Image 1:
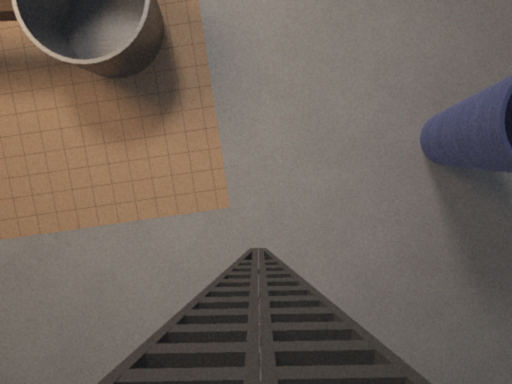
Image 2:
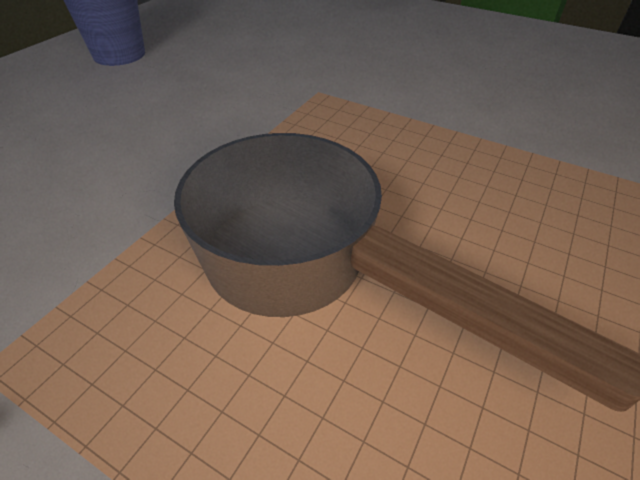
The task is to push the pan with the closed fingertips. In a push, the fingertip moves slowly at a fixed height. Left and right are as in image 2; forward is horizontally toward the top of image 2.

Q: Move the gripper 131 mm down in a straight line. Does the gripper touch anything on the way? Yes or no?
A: No
